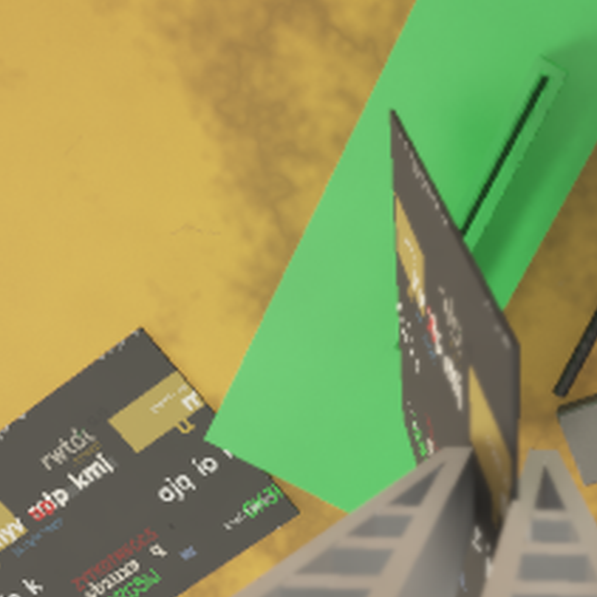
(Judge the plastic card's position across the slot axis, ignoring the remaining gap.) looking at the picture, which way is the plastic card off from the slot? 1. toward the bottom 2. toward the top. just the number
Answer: 1
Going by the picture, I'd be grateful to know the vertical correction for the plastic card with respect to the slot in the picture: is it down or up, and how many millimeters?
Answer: Up, 6.9 mm
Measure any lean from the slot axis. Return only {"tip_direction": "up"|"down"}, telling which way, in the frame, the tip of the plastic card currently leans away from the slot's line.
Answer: {"tip_direction": "up"}
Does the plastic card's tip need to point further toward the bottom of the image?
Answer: Yes
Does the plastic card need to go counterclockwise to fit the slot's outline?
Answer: No
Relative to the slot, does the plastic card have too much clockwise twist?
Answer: No.
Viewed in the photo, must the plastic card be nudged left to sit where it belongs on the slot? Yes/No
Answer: No
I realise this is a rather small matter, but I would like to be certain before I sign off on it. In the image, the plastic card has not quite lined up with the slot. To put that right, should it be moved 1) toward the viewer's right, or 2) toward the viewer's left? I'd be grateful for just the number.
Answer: 1
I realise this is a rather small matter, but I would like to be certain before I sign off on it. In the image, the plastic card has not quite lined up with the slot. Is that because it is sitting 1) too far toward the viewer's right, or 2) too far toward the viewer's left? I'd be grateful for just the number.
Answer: 2
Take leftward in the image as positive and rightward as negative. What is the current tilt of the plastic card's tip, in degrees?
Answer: 18°
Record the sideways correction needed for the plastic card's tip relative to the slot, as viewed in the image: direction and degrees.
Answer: Right, 18°
